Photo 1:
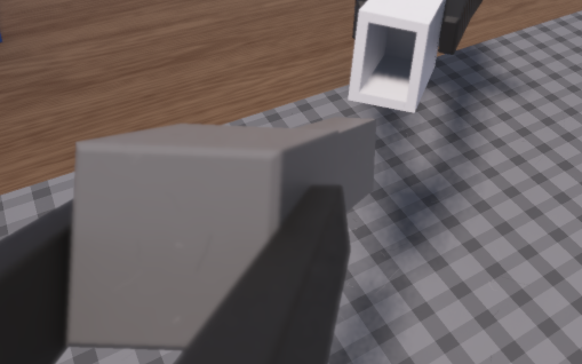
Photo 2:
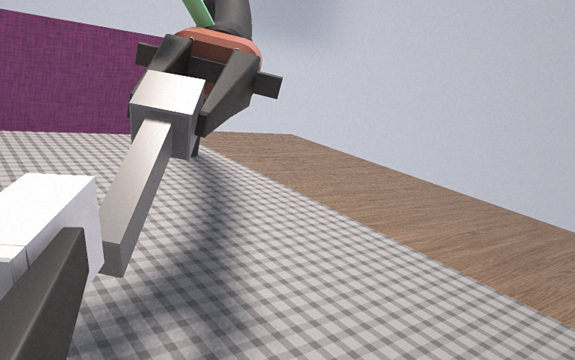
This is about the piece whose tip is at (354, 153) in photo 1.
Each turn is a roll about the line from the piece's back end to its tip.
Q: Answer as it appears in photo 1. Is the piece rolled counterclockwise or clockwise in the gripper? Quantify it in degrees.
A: Clockwise, 2.9°

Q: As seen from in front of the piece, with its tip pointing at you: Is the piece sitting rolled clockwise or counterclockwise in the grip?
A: Counterclockwise

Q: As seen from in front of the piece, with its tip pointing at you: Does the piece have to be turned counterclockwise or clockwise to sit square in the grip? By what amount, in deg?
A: Clockwise, 2.9°
